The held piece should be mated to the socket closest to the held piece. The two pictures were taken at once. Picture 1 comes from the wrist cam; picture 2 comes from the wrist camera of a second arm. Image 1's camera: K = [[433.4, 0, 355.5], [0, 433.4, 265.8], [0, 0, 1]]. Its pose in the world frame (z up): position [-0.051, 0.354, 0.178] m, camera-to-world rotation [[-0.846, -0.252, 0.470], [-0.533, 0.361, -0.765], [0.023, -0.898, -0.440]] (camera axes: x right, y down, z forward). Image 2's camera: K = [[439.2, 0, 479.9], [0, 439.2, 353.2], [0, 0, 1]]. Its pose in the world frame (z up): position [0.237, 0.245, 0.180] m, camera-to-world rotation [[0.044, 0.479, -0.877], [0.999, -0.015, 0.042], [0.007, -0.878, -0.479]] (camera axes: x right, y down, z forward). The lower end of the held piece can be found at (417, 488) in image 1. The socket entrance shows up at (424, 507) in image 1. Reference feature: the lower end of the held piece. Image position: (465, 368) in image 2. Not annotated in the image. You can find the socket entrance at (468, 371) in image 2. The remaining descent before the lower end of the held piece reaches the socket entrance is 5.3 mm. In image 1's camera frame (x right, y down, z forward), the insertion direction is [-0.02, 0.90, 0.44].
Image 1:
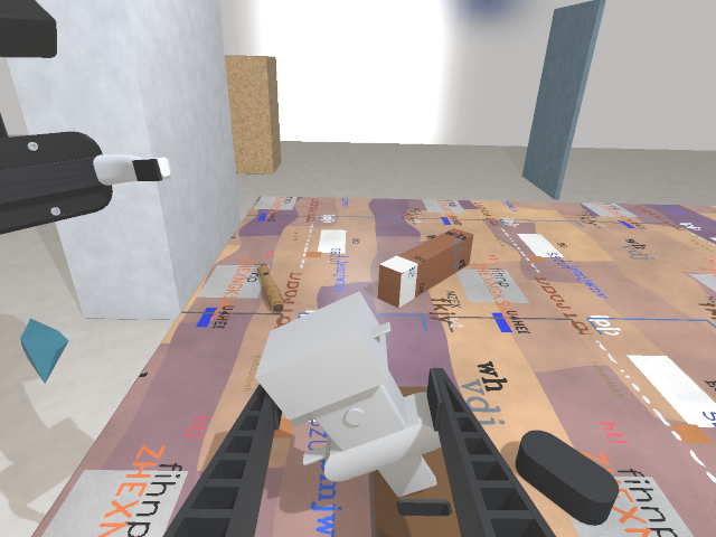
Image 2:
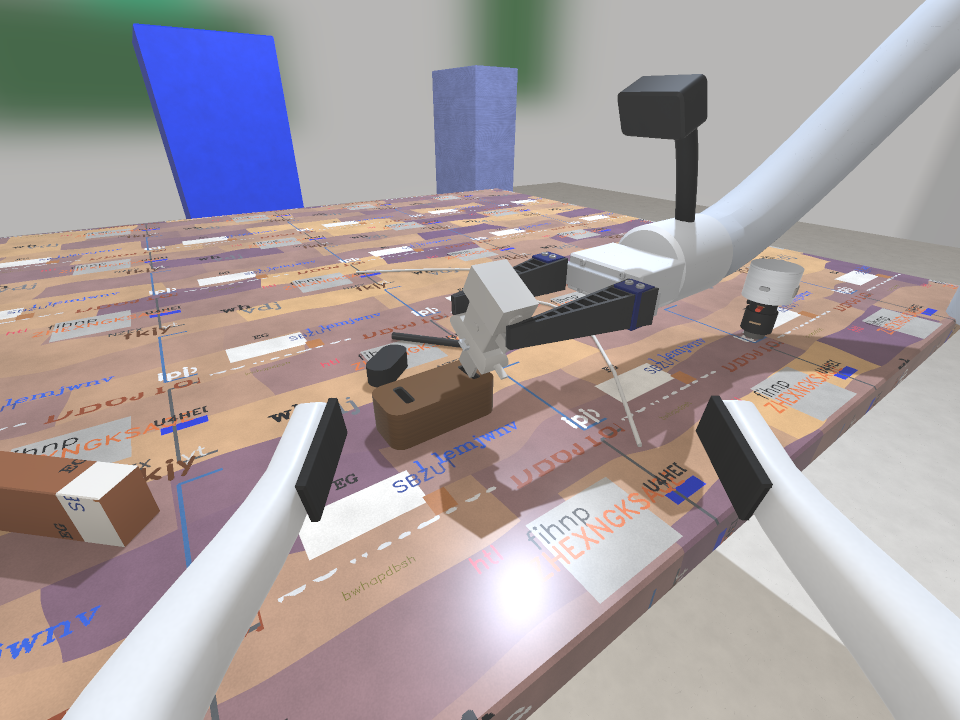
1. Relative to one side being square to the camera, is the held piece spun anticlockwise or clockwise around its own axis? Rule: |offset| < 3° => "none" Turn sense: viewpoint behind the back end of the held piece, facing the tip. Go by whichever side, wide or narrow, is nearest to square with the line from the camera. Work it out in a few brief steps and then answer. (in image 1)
Across its tip, its midline runs from (398, 494) to (436, 481)
Square to the camera, that would run from (401, 501) to (433, 474)
So it's rolled about 25° clockwise
=> Clockwise
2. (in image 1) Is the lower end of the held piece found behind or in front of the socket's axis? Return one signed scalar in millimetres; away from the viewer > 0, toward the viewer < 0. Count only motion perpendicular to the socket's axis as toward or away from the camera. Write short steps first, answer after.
Image 1: tip at (417, 488), socket at (424, 507)
Image 2: tip at (465, 368), socket at (468, 371)
Let g be the gap along the axis, d the offset away from image 1's camera, and s the offset to the right in image 1
s ≈ -3.5 mm
In image 1 it looks 5.7 mm out along the axis: 0.59 g + 0.81 d + 0.01 s = 5.7
In image 2 it looks 2.3 mm out along the axis: 0.86 g - 0.17 d + 0.49 s = 2.3
Solving: g = 5.3 mm, d = 3.2 mm
=> 3.2
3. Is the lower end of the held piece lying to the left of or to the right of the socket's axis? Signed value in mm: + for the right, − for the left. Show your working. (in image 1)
Tip at (417, 488), socket at (424, 507)
Gap along the axis ≈ 5.3 mm
Pushed straight in, it lands at (416, 497)
Its miss has a component of 9.6 px to the left
Scale that way ≈ 2.73 px/mm
Offset = 9.6 / 2.73 = 3.5 mm
=> -3.5
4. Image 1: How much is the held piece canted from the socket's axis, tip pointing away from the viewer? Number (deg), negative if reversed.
8
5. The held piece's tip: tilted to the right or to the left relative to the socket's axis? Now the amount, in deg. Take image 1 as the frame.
Right, 28°
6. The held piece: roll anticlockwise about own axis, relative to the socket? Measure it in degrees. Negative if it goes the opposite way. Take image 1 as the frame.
-2
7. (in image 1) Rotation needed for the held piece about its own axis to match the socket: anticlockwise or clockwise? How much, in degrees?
Anticlockwise, 2°
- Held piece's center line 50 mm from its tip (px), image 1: (355, 398)
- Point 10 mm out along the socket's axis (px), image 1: (426, 489)
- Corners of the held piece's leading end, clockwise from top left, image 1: (398, 490), (435, 478), (436, 485), (398, 497)
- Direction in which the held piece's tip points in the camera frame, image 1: [0.46, 0.79, 0.39]
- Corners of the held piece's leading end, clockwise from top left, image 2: (458, 359), (462, 358), (473, 376), (469, 377)
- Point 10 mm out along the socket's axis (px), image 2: (468, 358)
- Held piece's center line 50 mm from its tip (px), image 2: (488, 320)
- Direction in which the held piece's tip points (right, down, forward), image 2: [-0.28, 0.58, 0.77]
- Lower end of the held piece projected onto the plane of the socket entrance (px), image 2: (466, 375)
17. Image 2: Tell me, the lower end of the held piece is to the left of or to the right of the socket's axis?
Left
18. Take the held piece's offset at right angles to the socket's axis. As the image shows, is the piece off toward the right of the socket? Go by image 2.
No
